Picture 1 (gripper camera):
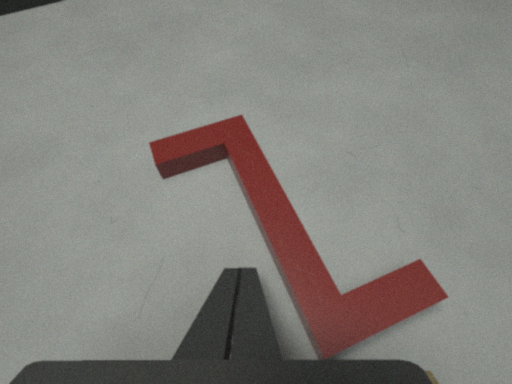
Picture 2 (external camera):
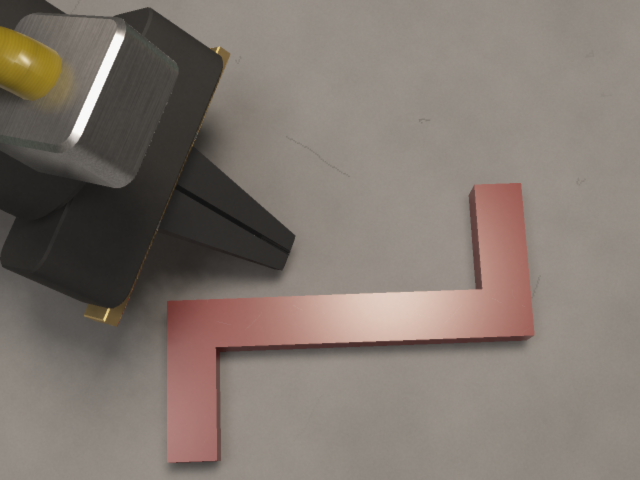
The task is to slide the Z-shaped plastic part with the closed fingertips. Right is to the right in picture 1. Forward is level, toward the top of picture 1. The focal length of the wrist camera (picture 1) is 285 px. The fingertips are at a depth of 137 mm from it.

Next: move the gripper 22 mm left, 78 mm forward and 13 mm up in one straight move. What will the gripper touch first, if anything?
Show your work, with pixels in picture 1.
Path of the gripper's tip: (240, 271) to (205, 132)
Height above the table: 10 mm to 24 mm
Nothing is in the way.
Answer: Nothing
